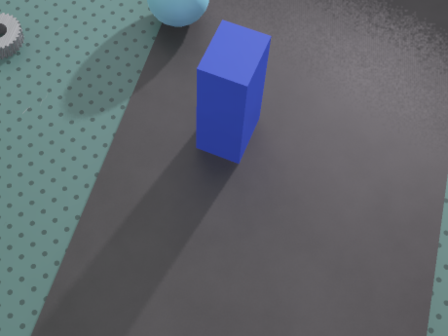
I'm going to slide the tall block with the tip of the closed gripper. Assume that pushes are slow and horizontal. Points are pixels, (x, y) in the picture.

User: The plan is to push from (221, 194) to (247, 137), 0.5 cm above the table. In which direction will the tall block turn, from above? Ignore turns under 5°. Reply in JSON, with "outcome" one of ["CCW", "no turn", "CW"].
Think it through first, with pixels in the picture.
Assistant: In the picture, it goes mostly up.
The center of mass is at (231, 95). Projected to the push's height, it's at (228, 128).
The push's line passes right of the center of mass.
Pushing up, right of the center of mass, turns it counterclockwise.
Answer: {"outcome": "CCW"}
